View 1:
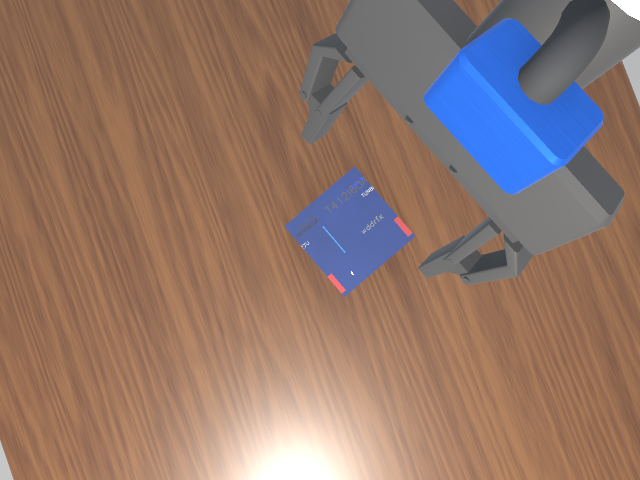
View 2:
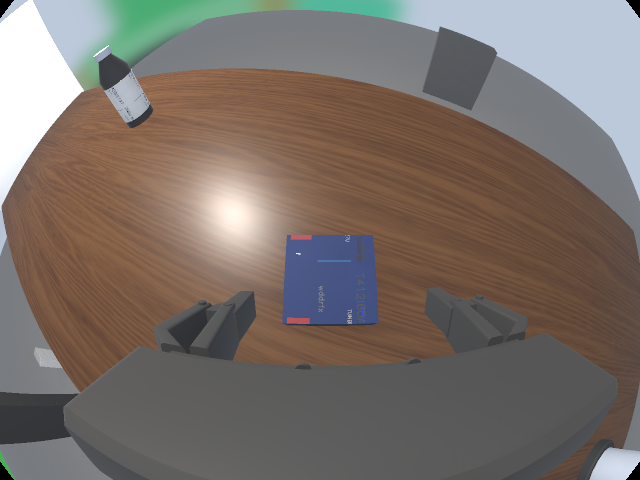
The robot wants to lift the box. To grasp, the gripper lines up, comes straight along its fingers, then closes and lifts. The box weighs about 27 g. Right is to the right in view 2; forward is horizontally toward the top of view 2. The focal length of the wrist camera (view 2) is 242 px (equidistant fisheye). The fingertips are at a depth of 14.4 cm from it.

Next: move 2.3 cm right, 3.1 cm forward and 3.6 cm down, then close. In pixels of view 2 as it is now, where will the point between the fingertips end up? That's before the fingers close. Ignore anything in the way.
(367, 272)

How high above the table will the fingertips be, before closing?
1.0 cm

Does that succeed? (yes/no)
no
